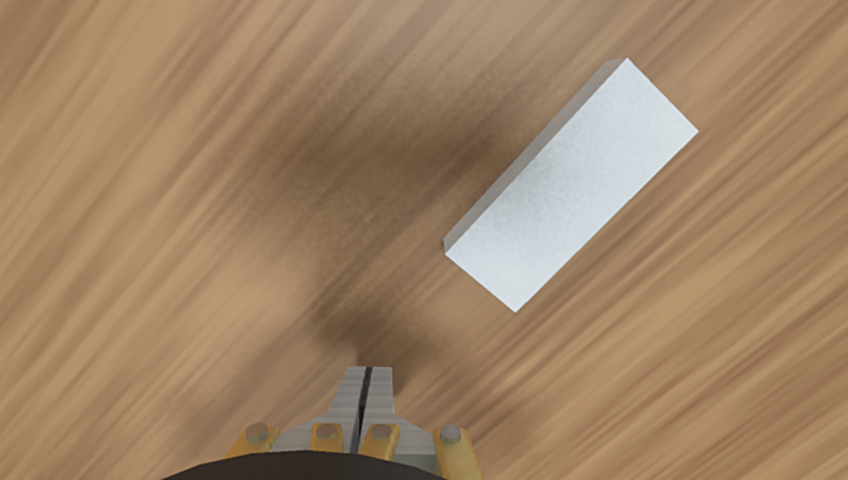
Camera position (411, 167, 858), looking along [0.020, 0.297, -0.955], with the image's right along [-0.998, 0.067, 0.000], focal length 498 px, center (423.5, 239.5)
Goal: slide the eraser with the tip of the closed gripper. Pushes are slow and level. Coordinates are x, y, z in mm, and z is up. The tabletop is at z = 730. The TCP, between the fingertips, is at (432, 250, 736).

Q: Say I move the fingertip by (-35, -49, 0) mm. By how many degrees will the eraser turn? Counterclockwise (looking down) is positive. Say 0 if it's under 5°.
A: -15
